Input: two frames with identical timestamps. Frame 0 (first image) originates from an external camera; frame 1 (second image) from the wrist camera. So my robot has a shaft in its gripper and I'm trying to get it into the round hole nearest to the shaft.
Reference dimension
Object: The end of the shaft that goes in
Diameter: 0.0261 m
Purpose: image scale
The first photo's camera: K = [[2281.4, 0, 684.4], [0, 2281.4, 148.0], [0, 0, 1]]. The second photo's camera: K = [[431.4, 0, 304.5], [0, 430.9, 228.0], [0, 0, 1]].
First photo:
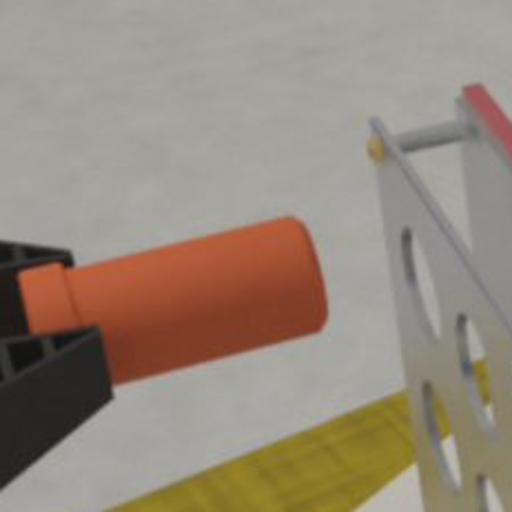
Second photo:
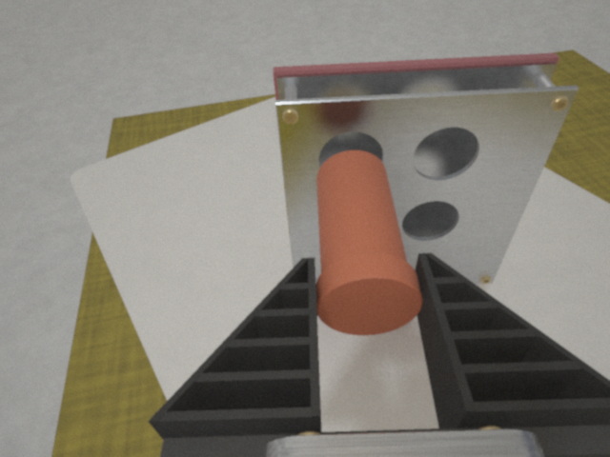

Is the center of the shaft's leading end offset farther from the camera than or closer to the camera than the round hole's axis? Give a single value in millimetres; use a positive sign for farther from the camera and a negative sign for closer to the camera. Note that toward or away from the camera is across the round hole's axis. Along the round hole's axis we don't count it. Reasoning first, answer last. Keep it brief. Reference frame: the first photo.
The first photo: tip at (313, 271), round hole at (420, 287)
The second photo: tip at (351, 175), round hole at (350, 159)
Let g be the gap along the axis, d the offset away from the first photo's camera, and s the offset downward in the first photo
s ≈ -9.0 mm
In the first photo it looks 21.2 mm out along the axis: 0.98 g + 0.19 d = 21.2
In the second photo it looks -0.8 mm across the axis (right is positive): -0.92 d + 0.38 s = -0.8
Solving: g = 22.2 mm, d = -2.8 mm
Answer: -2.8
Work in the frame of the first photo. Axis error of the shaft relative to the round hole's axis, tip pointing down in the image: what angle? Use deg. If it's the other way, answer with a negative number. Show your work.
Tip at (313, 271)
30 mm back along its center line: (174, 306)
If it were straight, that would be at (174, 306)
The difference has a component of 0.0 px up in the image
At about 4.76 px/mm, that's 0.0 / 4.76 = 0.0 mm
Its rear end leans asin(0.0 / 30) = 0° that way
Answer: 0
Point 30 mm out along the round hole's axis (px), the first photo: (286, 321)
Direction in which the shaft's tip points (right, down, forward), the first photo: [0.92, -0.23, 0.31]
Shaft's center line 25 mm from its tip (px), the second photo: (357, 223)
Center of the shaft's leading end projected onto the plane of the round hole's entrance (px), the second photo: (346, 141)
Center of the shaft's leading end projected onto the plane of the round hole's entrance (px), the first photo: (412, 246)
